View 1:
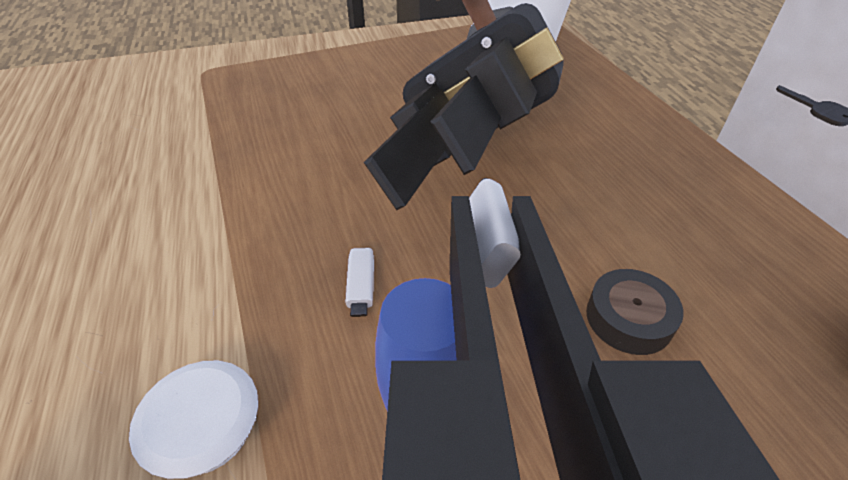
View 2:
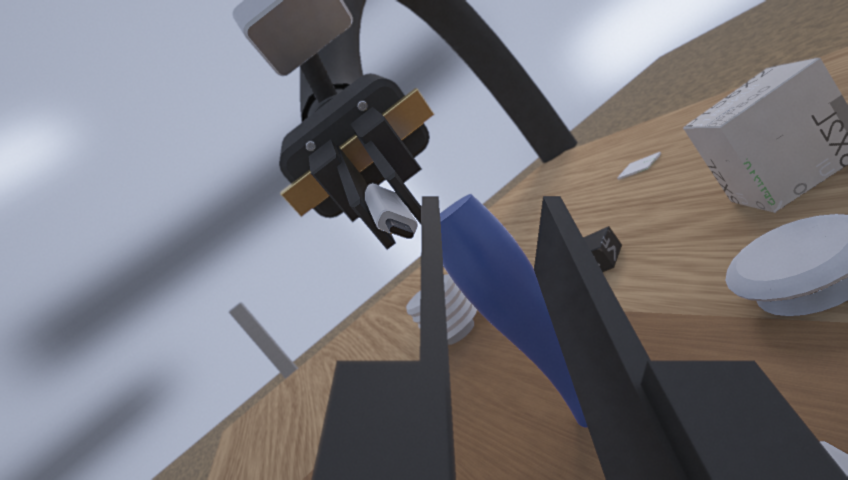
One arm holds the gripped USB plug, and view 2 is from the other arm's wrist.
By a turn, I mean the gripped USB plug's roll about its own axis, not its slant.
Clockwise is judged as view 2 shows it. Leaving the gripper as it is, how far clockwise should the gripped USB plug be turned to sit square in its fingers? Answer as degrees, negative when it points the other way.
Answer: 30
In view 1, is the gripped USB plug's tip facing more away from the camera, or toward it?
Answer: Away
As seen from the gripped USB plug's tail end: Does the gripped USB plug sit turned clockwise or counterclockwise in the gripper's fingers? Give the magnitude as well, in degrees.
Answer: Clockwise, 30 deg
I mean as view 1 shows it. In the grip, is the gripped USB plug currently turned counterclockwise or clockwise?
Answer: Clockwise
